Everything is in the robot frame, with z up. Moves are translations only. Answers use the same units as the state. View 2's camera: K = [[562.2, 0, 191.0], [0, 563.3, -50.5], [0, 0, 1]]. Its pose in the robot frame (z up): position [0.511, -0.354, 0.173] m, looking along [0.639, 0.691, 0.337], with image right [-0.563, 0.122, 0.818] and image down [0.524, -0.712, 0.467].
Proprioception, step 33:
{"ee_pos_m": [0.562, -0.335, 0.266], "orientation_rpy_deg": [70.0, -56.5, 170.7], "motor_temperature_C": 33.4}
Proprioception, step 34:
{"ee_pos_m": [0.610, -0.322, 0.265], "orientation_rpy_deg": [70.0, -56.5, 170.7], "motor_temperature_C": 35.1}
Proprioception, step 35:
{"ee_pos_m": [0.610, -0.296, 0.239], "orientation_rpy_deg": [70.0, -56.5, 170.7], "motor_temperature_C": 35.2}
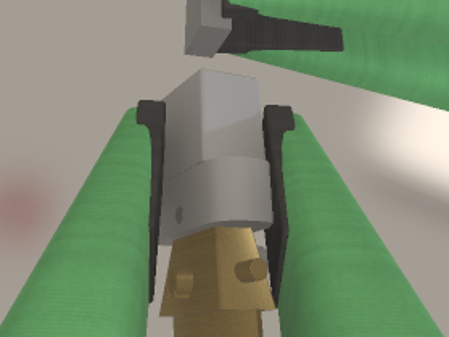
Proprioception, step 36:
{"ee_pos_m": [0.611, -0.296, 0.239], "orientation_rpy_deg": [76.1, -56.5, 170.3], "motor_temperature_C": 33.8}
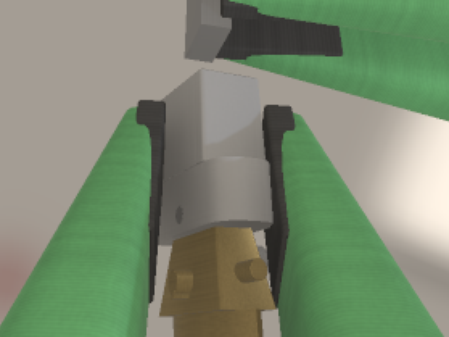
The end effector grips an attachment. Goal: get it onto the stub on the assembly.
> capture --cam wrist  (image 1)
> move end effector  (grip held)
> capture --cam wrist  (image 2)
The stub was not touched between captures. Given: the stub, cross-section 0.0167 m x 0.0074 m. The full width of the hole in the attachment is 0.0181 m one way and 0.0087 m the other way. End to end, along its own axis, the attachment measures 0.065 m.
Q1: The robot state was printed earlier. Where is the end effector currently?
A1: [0.611, -0.296, 0.239]
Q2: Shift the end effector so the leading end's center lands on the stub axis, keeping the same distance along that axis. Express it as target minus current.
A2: [-0.002, 0.000, -0.001]
